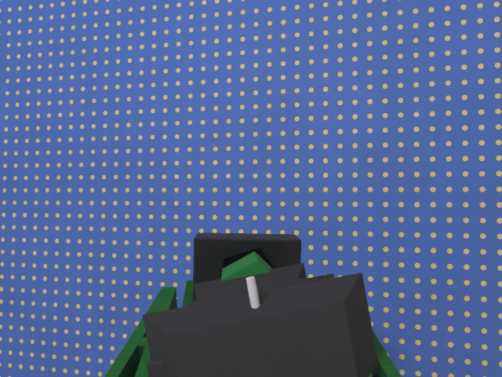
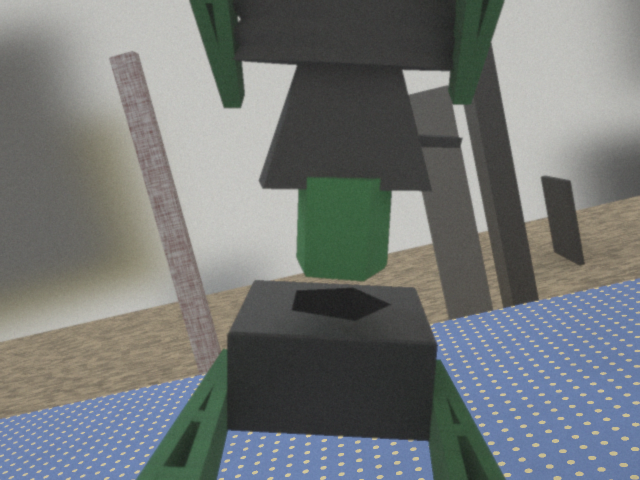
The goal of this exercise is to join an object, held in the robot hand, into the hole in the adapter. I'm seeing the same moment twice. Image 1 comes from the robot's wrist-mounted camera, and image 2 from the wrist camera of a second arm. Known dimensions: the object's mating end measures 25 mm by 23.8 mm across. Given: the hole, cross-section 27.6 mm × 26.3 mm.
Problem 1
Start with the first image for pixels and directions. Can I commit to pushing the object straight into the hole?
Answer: No. Turn the object 12 deg clockwise, as seen from its back end. Then push it straight in.
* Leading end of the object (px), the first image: x=250, y=281
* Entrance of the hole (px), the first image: x=249, y=278
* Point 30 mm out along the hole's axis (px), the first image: x=252, y=293
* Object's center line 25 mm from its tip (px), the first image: x=252, y=294
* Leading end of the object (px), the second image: x=339, y=268
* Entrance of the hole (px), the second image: x=337, y=301
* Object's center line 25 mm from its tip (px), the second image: x=343, y=175
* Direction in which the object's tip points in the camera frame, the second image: [-0.04, 0.97, 0.22]
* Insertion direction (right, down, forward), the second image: [-0.04, 0.97, 0.22]
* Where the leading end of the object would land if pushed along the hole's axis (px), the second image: x=337, y=301
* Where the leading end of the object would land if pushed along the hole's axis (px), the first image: x=249, y=277
